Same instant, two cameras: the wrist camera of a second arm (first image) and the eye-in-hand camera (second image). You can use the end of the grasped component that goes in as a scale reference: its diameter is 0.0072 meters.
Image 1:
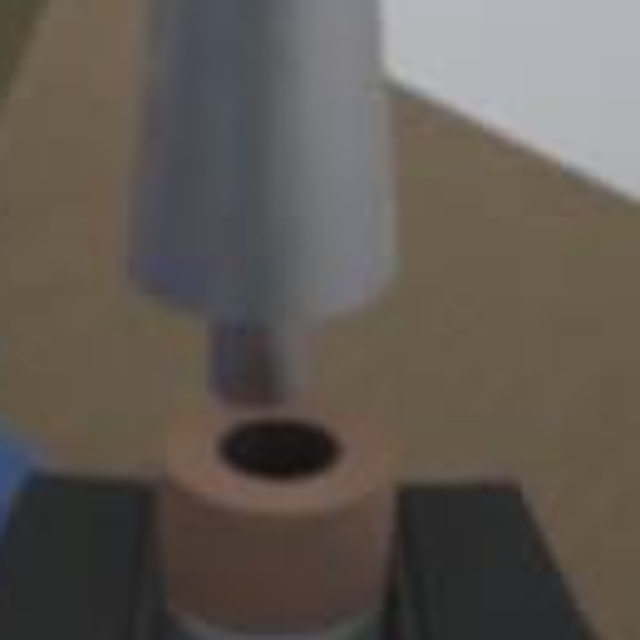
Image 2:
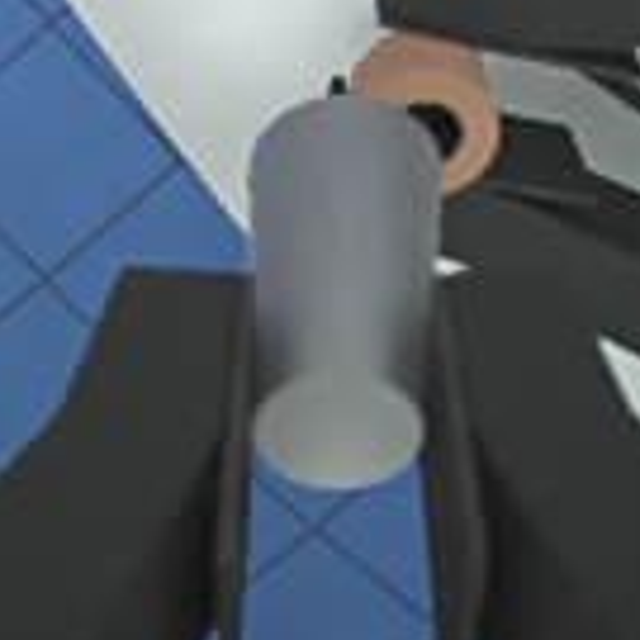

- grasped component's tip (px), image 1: (256, 386)
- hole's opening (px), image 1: (279, 448)
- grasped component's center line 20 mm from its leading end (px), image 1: (261, 141)
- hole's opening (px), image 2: (424, 135)
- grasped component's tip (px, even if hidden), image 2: (346, 131)
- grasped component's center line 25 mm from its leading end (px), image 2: (343, 253)
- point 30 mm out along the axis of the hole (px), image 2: (447, 284)
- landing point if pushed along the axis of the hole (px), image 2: (345, 130)
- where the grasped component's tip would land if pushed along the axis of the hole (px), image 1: (255, 389)
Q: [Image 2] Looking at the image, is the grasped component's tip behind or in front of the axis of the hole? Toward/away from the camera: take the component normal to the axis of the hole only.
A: in front
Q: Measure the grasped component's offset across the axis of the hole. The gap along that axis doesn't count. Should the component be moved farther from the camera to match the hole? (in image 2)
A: Yes
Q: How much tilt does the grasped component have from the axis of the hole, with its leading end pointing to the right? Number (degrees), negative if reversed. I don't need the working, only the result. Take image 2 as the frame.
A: +1
